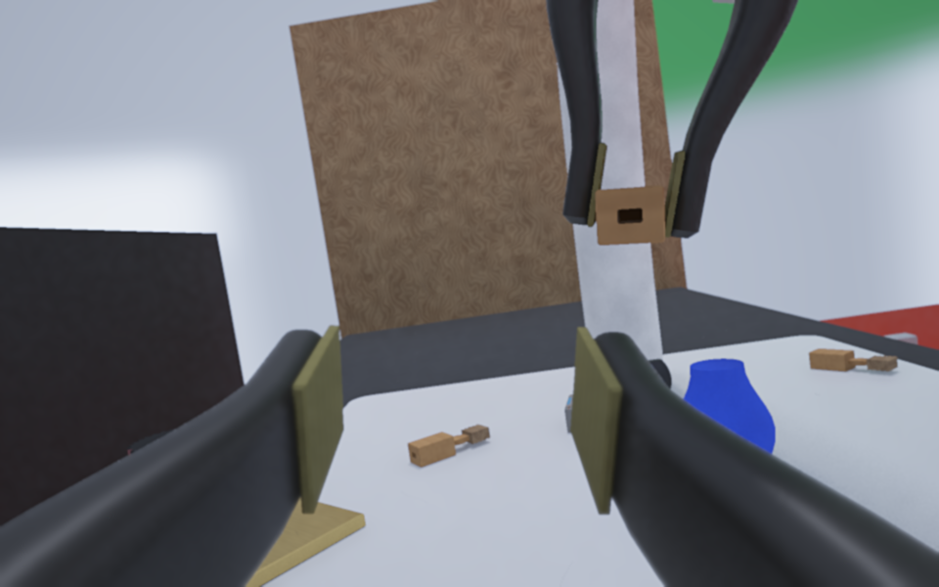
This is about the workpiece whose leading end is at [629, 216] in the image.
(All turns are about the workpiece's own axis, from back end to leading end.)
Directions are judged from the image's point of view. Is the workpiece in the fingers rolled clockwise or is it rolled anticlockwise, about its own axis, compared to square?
anticlockwise
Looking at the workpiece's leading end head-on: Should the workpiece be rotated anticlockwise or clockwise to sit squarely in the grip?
clockwise
